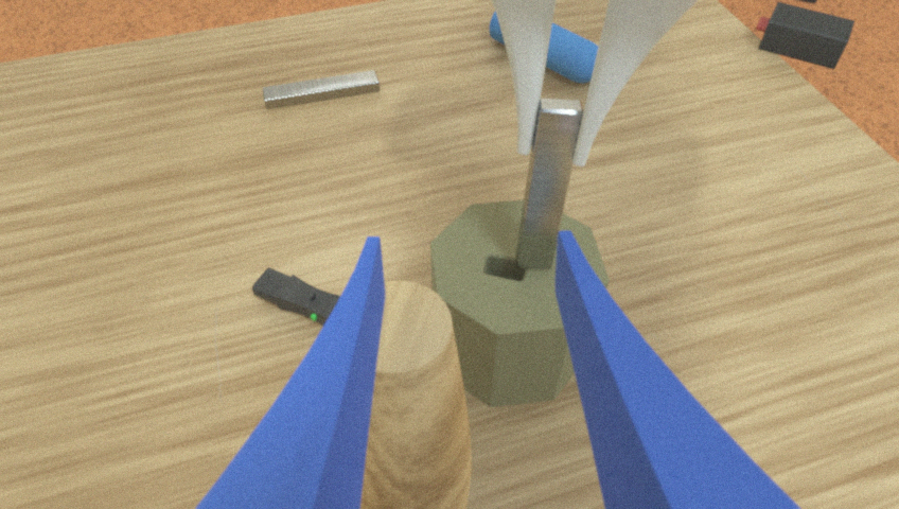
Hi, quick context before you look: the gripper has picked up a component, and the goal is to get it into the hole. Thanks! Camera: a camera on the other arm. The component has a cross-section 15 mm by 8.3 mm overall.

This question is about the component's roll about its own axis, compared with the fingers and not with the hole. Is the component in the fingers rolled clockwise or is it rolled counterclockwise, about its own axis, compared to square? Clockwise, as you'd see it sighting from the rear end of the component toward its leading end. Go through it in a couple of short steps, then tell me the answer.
Across its leading end, its midline runs from [517, 262] to [549, 263]
Square in the fingers, that would run from [517, 259] to [549, 266]
So it's rolled about 13° counterclockwise
=> counterclockwise

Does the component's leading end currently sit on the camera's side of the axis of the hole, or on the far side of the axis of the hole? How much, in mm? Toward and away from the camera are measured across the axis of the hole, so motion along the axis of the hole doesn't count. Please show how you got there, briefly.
Leading end at [533, 262], hole at [505, 267]
Gap along the axis ≈ 0.6 mm
Pushed straight in, it lands at [533, 263]
Its miss has a component of 6.9 px away from the camera
Scale that way ≈ 1.82 px/mm
Offset = 6.9 / 1.82 = 3.8 mm
=> 3.8 mm to the far side

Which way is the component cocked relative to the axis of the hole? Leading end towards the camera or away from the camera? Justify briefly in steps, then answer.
If it were straight, the component would be seen about 40° from end-on
It's seen about 46° from end-on
Its rear end leans 46 - 40 = 6° away from the camera, so its leading end points towards the camera
=> towards

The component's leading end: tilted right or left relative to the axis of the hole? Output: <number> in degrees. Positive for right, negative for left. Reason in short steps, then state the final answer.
Leading end at [533, 262]
50 mm back along its center line: [550, 167]
If it were straight, that would be at [546, 175]
The difference has a component of 2.8 px right
At about 2.74 px/mm, that's 2.8 / 2.74 = 1.0 mm
Its rear end leans asin(1.0 / 50) = 1° that way, so its leading end points left
=> -1

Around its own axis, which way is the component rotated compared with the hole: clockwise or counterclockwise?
counterclockwise

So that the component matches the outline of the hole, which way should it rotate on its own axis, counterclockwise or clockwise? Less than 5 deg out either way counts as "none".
clockwise
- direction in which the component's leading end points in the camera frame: [-0.04, 0.71, 0.70]
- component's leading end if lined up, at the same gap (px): [505, 266]
